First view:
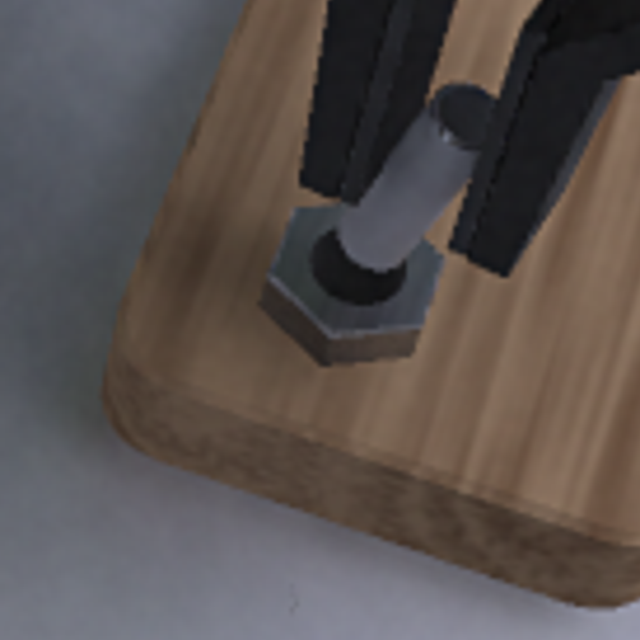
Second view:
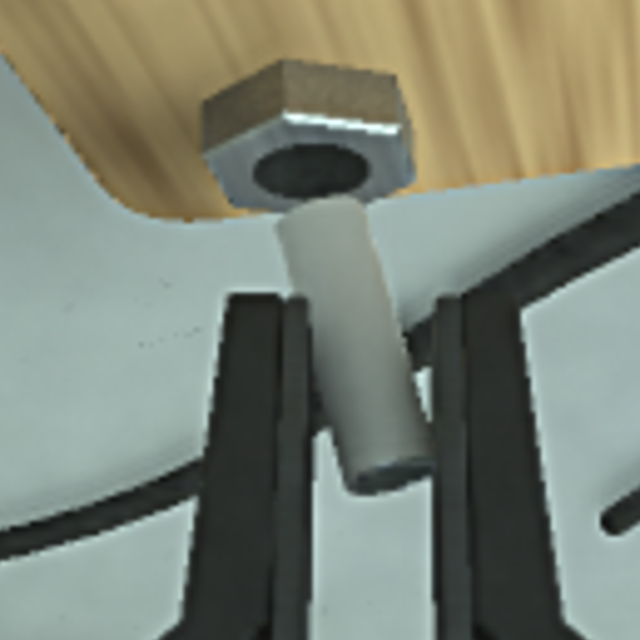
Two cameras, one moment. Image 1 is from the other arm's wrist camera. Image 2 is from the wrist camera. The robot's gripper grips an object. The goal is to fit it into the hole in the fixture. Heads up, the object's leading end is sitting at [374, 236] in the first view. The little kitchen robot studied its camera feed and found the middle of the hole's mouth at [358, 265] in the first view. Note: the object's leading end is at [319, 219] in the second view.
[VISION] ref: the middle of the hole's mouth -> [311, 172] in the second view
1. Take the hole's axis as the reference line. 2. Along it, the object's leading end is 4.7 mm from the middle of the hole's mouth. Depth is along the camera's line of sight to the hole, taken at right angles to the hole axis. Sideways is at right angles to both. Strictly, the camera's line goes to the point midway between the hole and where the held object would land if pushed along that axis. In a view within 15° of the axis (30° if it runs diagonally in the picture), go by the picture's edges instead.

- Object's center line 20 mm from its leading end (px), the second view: [383, 443]
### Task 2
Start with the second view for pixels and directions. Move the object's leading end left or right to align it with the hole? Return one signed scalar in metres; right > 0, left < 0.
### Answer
0.000
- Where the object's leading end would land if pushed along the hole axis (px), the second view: [317, 169]
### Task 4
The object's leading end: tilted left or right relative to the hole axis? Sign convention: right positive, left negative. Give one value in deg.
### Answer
-12
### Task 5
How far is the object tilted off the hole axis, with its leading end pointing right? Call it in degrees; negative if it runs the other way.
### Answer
-12
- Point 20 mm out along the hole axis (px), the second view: [321, 396]
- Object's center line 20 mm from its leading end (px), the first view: [456, 132]
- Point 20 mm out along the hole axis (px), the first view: [400, 141]
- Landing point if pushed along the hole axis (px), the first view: [364, 264]
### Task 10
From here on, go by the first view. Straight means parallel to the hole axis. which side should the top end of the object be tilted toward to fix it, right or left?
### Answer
left
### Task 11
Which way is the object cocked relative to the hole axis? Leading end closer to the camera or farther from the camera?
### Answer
Farther
